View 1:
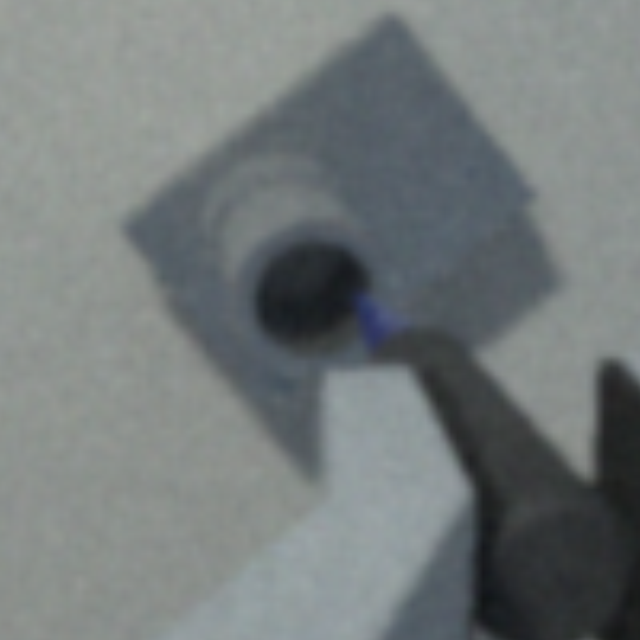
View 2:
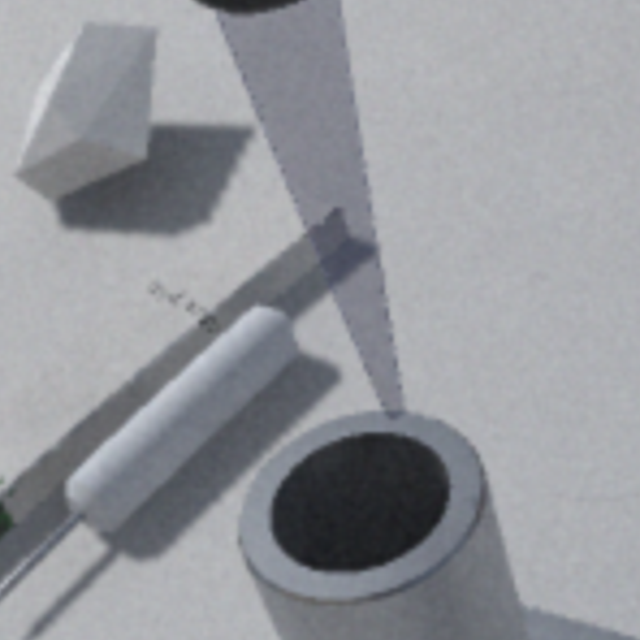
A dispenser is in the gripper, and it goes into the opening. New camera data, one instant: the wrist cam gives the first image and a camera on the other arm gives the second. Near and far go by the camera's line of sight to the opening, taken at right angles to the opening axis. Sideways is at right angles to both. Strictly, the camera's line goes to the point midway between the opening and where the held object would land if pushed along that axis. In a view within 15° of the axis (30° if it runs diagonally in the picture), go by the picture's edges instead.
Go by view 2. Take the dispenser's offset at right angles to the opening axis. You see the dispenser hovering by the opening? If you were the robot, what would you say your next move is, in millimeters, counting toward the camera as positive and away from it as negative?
+1.9 mm

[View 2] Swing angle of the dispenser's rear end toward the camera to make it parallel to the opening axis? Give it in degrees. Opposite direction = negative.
0
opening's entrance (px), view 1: (314, 300)
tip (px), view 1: (362, 300)
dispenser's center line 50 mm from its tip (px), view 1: (433, 403)
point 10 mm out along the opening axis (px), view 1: (322, 316)
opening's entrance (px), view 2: (359, 500)
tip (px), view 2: (395, 411)
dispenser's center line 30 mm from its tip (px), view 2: (306, 107)
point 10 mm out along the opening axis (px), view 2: (329, 414)
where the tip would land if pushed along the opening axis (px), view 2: (411, 464)
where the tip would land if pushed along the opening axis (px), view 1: (356, 290)
